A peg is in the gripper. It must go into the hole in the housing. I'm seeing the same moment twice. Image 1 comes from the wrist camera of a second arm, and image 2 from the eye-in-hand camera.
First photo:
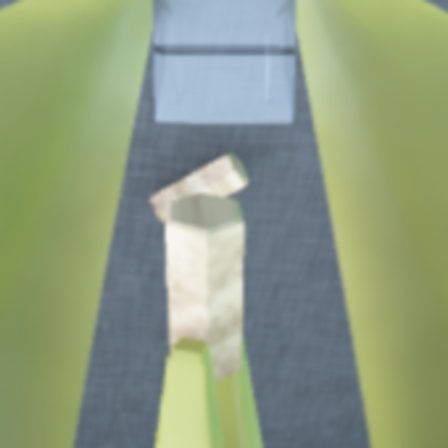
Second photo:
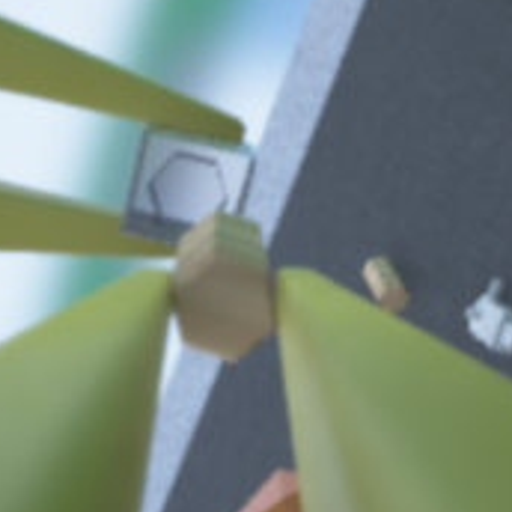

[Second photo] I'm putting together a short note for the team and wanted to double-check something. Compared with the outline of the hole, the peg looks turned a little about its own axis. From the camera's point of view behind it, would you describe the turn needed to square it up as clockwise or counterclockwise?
Counterclockwise
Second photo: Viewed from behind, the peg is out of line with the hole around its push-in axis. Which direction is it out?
Clockwise
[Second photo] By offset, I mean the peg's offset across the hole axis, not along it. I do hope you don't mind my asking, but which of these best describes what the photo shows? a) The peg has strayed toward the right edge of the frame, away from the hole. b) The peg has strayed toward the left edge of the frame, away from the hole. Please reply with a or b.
a
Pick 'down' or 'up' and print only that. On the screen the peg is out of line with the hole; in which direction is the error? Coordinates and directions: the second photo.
down
